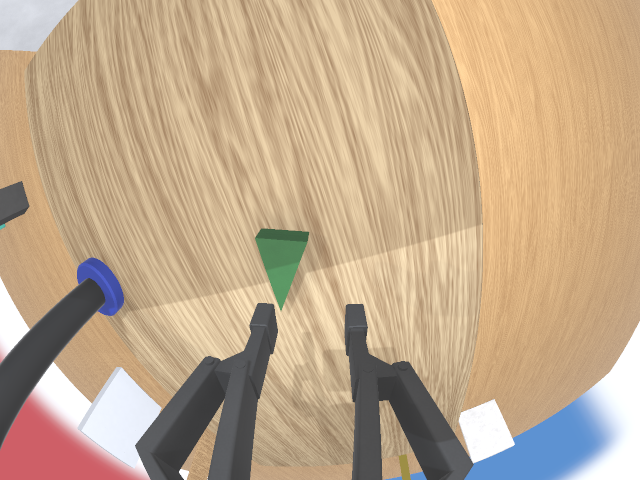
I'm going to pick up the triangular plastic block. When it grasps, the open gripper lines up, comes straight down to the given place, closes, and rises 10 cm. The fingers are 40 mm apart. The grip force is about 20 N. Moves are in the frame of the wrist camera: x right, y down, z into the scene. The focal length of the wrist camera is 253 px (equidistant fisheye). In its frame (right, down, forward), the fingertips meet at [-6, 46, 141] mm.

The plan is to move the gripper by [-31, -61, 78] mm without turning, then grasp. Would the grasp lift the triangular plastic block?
No.

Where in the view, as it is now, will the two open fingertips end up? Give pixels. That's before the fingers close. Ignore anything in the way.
[256, 223] and [301, 222]

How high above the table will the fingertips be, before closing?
10 mm
